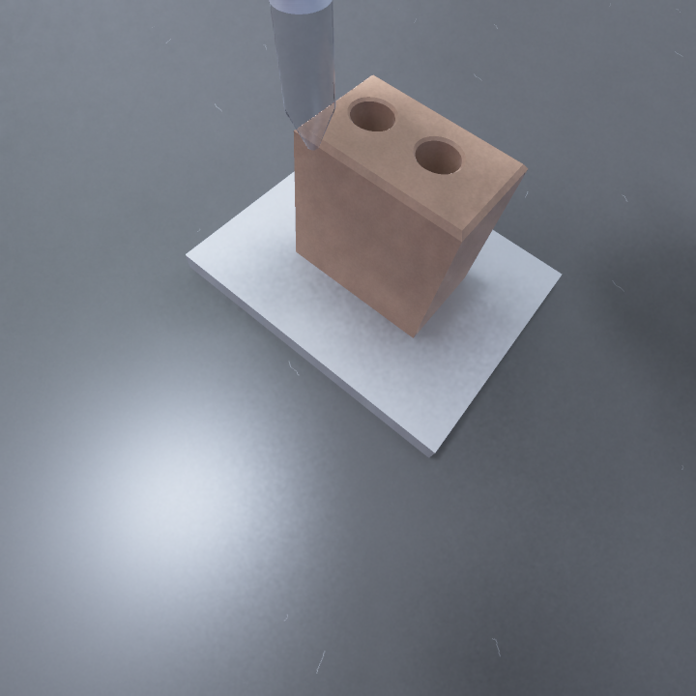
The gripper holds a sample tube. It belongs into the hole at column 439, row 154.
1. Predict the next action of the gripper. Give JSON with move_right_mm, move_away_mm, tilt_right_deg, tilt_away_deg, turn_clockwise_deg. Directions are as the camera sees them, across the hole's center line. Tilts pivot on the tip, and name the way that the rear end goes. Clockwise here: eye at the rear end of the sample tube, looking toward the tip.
{"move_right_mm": 36.5, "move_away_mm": 14.2, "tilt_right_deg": 5, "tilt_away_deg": 0, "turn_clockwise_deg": 0}
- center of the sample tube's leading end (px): (313,146)
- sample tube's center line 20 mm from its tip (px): (307,73)
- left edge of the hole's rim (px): (416,150)
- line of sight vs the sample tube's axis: 52 degrees
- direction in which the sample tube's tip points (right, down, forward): [0.00, 0.45, 0.90]
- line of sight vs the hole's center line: 52 degrees
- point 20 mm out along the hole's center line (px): (461,91)
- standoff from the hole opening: 6.1 mm
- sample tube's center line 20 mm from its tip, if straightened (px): (315,74)
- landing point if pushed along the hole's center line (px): (312,164)
